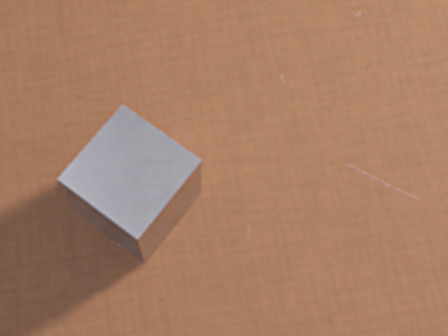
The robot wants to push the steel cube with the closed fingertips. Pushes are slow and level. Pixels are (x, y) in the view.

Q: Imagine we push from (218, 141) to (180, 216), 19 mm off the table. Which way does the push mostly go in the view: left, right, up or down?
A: down

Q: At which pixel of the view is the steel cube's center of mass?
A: (134, 186)

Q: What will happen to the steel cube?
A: It slides, and turns clockwise by about 45° (seen from above).
